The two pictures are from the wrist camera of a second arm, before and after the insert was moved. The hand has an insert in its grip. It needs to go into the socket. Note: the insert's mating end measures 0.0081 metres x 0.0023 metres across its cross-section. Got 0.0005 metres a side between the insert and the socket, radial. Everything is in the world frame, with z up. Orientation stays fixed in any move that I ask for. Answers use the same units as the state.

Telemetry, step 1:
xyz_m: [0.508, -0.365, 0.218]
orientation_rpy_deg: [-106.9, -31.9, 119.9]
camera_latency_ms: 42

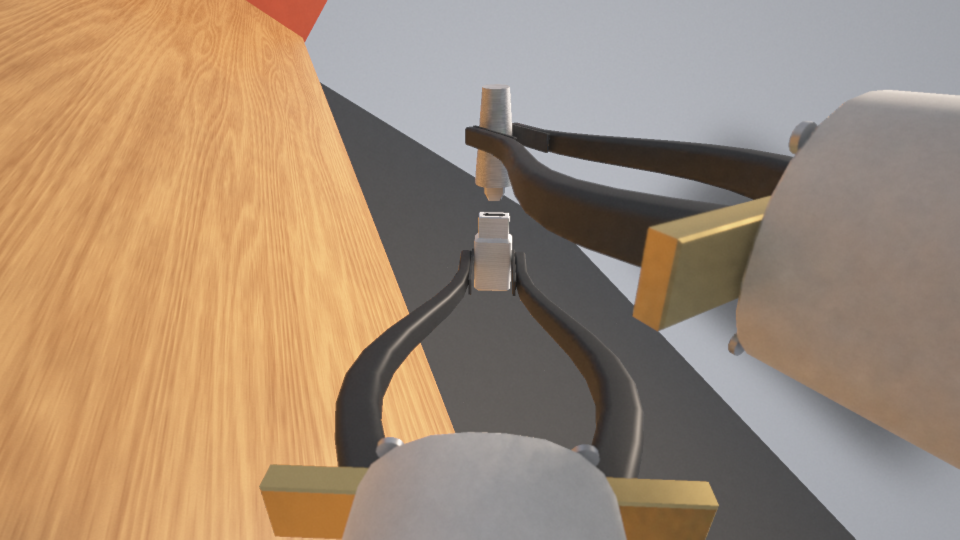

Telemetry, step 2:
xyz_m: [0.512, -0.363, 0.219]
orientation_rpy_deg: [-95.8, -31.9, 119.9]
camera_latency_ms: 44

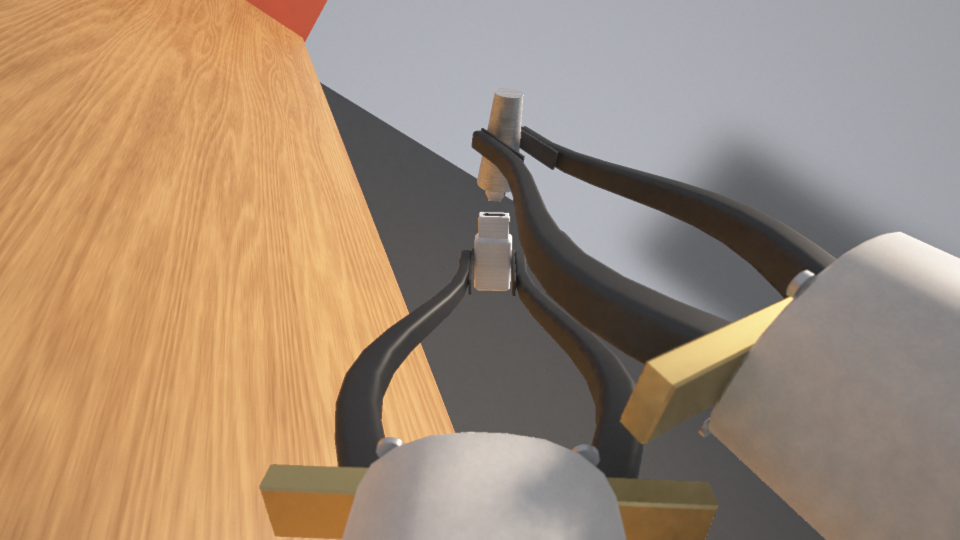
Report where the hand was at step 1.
[0.508, -0.365, 0.218]

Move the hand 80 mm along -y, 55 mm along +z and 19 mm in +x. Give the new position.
[0.531, -0.443, 0.274]
